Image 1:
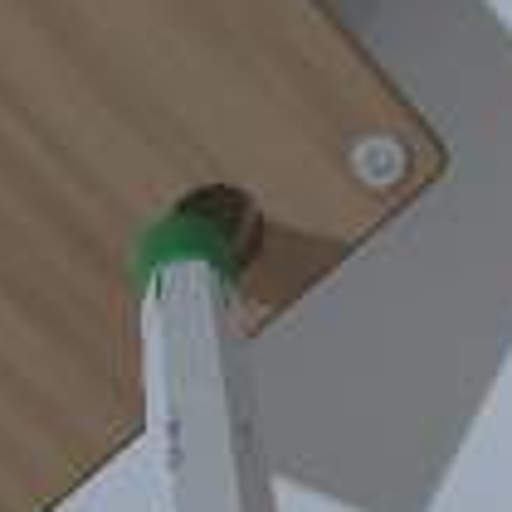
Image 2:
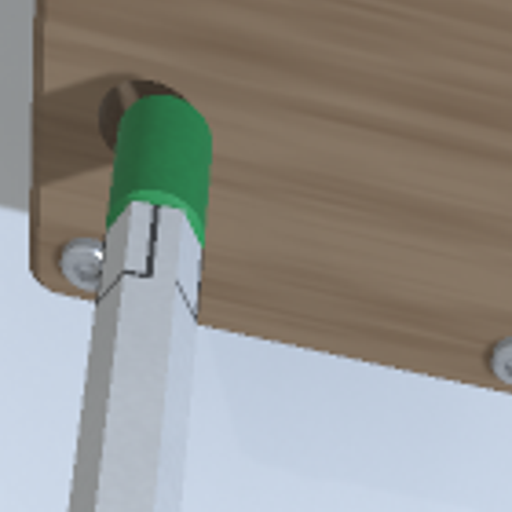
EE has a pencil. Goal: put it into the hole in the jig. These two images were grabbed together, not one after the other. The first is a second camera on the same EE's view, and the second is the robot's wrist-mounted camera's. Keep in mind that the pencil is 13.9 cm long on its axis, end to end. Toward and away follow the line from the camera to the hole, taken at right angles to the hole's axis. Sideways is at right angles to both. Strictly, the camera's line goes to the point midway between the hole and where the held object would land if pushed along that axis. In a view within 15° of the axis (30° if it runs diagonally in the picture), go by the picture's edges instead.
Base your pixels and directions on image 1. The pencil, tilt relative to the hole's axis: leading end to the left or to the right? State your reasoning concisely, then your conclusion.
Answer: Leading end at (183, 254)
50 mm back along its center line: (208, 466)
If it were straight, that would be at (299, 455)
The difference has a component of 83.1 px to the left
At about 15.81 px/mm, that's 83.1 / 15.81 = 5.3 mm
Its back end leans asin(5.3 / 50) = 6° that way, so its leading end points to the right
=> Right
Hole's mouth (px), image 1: (217, 232)
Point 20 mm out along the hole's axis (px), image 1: (258, 296)
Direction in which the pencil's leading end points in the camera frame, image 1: [-0.25, -0.37, 0.89]
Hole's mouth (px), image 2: (149, 127)
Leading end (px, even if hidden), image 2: (166, 132)
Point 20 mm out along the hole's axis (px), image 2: (111, 303)
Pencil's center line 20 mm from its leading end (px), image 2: (148, 296)
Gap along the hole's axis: 4.0 mm
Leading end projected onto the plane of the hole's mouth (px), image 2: (173, 99)
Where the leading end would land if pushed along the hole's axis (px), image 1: (176, 242)
